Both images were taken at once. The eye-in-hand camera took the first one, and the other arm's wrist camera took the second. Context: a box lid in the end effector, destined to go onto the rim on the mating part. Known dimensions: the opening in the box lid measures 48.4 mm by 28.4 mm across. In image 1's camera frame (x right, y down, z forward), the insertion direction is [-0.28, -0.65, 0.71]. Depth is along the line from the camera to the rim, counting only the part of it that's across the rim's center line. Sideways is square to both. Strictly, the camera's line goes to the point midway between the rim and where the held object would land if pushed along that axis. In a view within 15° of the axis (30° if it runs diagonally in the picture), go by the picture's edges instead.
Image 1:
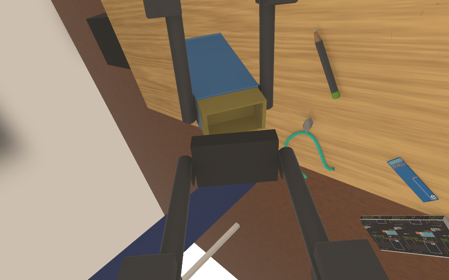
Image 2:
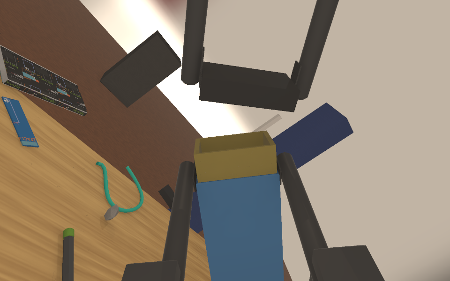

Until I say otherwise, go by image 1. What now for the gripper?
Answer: Tilt the box lid's back end 10.7 deg to the right and 13.9 deg away from the viewer, pivoting on its leading end. Shift the box lid 9.8 mm to the right. Then guide it straight on.
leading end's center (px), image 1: [234, 153]
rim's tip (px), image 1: [235, 121]
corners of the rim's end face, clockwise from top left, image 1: [202, 114], [266, 100], [265, 128], [206, 142]
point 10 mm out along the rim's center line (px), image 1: [240, 130]
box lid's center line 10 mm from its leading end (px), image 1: [235, 162]
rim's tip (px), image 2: [232, 141]
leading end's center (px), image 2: [244, 95]
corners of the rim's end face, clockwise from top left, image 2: [195, 138], [266, 130], [275, 144], [193, 154]
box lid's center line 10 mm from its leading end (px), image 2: [247, 79]
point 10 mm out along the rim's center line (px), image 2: [231, 125]
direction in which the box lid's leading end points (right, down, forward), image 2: [-0.16, 0.86, 0.49]
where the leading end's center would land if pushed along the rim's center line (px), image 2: [247, 138]
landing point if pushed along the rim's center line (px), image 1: [223, 128]

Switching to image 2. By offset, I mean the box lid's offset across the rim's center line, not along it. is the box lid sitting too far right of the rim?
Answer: yes

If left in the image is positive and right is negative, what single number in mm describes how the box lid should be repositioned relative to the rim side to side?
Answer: +9.1 mm

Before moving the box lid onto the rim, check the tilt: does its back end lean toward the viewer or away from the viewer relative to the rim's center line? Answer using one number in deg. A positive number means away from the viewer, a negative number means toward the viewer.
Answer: -9.1
